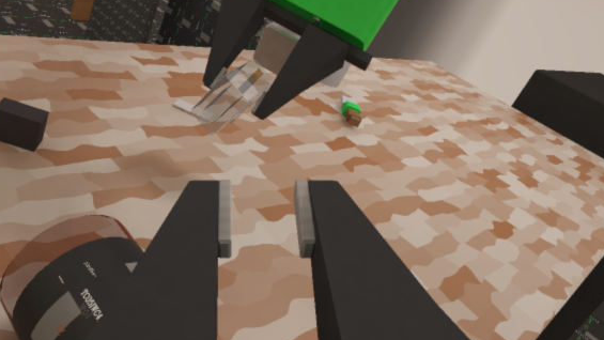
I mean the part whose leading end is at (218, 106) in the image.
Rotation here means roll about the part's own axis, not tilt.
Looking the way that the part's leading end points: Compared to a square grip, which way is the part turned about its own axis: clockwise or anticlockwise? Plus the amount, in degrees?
20° anticlockwise

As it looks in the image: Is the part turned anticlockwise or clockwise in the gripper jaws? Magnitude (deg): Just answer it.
20° clockwise

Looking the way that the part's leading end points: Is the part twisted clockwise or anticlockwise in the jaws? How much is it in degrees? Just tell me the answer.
20° anticlockwise
